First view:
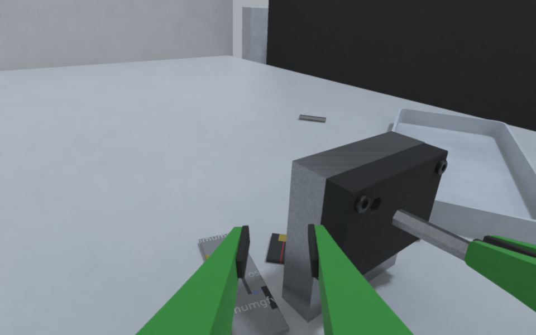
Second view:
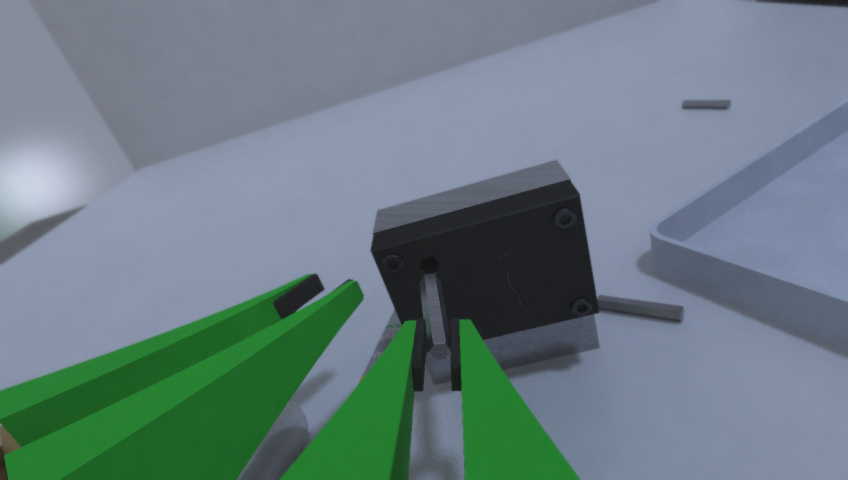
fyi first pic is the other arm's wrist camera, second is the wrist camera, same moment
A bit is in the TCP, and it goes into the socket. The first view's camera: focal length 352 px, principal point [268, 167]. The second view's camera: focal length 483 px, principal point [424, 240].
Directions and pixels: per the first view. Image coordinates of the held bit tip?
[395, 216]

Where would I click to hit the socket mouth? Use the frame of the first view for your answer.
[376, 205]

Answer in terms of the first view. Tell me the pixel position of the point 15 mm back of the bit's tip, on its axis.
[439, 237]

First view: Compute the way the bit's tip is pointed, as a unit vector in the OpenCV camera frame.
[-0.67, -0.35, 0.66]

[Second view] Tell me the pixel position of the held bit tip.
[430, 281]

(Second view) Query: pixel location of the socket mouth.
[429, 266]

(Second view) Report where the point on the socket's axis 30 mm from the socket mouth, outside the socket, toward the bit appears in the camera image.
[430, 329]

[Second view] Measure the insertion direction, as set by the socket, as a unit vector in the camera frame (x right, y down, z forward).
[0.00, -0.48, 0.88]

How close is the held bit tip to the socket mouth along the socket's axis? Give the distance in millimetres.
8 mm

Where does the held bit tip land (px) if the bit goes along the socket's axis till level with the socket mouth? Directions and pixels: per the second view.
[429, 266]

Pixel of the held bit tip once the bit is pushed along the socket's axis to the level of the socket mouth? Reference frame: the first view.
[375, 205]

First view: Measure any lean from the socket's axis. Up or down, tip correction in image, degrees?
Up 2°

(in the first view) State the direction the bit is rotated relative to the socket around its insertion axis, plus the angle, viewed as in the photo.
clockwise, 14°

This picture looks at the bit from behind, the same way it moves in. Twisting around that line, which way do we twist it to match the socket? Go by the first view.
Counterclockwise.

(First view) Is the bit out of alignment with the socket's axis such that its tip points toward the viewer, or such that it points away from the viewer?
Toward

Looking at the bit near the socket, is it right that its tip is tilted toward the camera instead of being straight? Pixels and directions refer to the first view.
Yes
